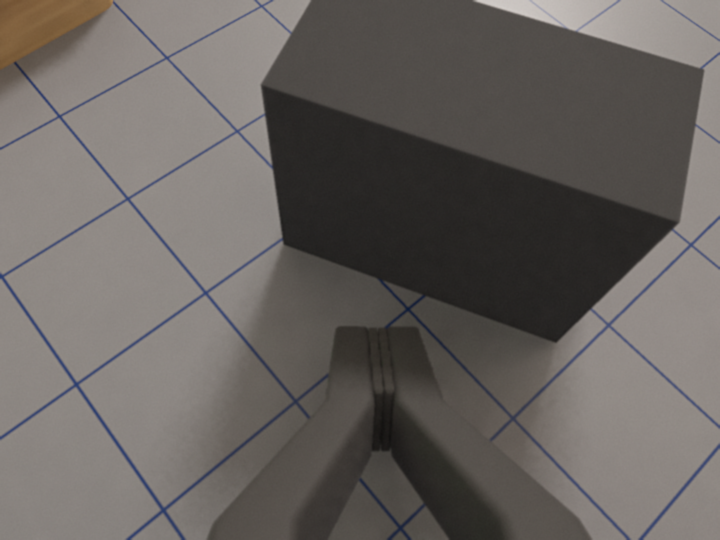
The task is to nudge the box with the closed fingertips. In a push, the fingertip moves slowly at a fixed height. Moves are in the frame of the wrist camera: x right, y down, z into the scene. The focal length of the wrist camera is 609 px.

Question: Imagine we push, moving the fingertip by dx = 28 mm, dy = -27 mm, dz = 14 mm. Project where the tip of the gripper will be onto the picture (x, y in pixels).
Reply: [488, 238]

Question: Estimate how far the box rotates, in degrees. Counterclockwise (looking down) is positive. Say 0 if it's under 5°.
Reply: 27
